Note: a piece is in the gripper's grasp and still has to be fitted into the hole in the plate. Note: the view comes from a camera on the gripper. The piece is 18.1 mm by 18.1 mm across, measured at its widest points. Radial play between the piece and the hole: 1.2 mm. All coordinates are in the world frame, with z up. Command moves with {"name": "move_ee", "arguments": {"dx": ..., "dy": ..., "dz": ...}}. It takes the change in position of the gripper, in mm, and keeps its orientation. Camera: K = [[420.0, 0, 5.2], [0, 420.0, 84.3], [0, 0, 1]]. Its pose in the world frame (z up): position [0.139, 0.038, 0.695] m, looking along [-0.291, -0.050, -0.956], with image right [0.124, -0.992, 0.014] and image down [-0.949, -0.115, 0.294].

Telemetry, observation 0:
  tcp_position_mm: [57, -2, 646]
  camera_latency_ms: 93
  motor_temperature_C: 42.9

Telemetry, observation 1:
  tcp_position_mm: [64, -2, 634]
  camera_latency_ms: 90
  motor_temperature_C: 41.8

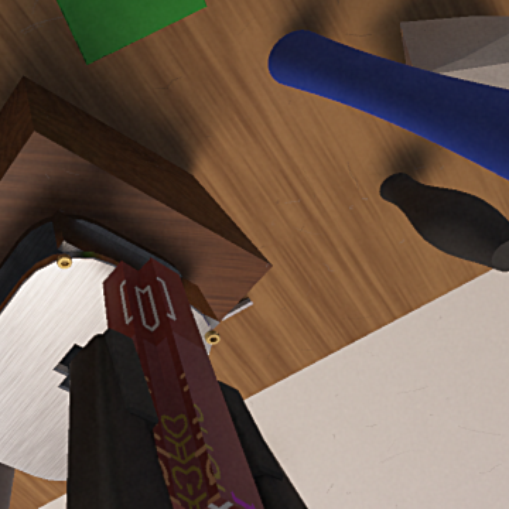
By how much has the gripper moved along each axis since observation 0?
[7, 0, -12]
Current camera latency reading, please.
90 ms
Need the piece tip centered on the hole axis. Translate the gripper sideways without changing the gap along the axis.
{"name": "move_ee", "arguments": {"dx": -39, "dy": 3, "dz": 0}}
